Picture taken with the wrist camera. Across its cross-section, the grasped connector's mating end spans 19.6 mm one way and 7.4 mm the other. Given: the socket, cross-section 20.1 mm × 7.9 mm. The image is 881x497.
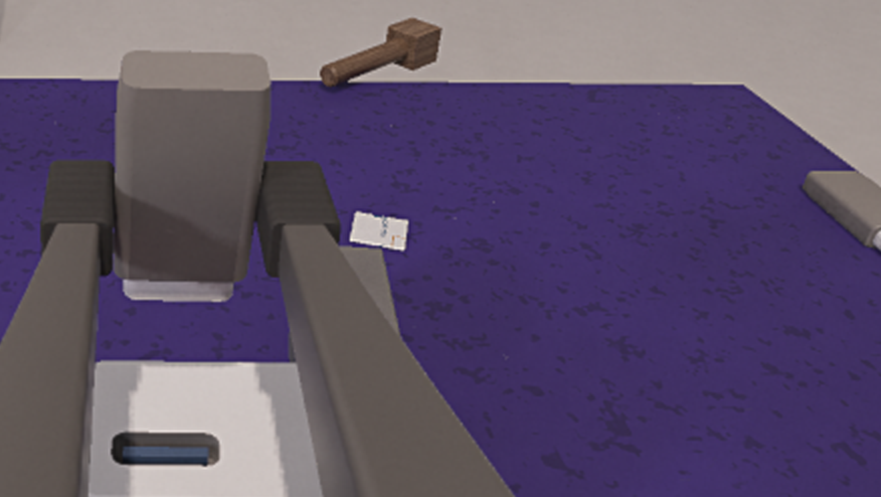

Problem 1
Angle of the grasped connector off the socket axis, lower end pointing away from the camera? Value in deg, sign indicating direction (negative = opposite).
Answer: 10
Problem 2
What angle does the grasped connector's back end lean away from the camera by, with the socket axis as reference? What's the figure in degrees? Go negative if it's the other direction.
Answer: -10
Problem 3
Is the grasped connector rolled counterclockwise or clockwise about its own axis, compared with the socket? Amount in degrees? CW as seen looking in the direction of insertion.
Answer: counterclockwise, 1 deg
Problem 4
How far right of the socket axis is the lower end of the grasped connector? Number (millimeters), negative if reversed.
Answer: 1.3
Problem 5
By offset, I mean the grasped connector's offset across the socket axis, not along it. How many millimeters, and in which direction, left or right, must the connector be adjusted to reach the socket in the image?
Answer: 1.3 mm, left
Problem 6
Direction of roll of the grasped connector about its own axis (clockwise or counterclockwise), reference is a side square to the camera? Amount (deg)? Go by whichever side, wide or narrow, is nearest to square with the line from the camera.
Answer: counterclockwise, 5 deg
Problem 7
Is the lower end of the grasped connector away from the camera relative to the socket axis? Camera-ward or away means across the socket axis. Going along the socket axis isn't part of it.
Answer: yes
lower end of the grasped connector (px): (177, 285)
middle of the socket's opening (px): (165, 448)
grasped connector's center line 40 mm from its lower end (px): (192, 109)
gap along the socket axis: 28.3 mm
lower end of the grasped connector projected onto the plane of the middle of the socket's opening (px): (174, 401)
